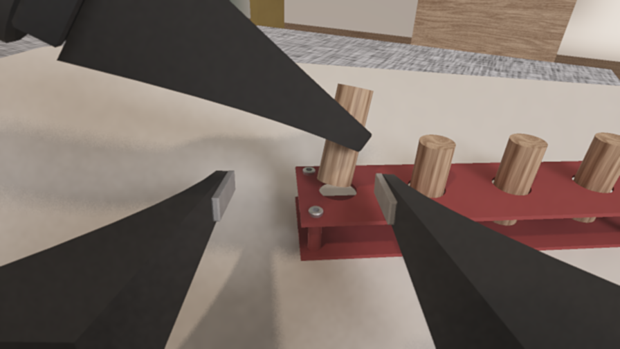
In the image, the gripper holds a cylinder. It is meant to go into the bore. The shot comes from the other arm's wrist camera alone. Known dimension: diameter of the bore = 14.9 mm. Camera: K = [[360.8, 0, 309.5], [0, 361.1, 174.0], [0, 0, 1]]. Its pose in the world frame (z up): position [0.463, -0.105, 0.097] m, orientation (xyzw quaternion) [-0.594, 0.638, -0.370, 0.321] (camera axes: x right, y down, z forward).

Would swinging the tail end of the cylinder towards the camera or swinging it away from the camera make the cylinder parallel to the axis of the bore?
towards
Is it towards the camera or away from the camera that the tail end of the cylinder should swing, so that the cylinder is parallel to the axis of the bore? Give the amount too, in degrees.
19° towards
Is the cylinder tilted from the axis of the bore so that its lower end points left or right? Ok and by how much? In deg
8° left
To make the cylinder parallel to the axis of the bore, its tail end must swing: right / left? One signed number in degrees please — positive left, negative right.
8
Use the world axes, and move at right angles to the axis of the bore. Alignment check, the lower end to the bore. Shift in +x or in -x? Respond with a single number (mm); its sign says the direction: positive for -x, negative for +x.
-0.6
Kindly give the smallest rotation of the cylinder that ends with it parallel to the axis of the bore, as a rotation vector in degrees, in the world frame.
[-12, -17, 0]
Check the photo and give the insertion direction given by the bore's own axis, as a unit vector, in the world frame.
[0.00, 0.00, -1.00]
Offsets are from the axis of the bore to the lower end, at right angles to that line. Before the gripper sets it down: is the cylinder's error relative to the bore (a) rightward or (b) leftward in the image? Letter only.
b
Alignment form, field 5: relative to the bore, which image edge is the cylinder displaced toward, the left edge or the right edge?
Left edge
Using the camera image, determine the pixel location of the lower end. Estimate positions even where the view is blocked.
(333,181)
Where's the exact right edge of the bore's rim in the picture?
(356,191)
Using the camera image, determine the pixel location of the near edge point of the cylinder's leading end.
(334,185)
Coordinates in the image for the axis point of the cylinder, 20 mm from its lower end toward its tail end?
(345,130)
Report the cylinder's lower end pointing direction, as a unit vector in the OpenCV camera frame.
[-0.20, 0.95, 0.23]
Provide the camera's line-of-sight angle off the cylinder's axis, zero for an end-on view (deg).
77
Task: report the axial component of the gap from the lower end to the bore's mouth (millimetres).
4.2
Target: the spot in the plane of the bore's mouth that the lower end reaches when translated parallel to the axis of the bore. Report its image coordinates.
(333,190)
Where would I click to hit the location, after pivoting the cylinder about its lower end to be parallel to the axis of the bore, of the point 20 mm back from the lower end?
(337,134)
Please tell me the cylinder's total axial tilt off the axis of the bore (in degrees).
20
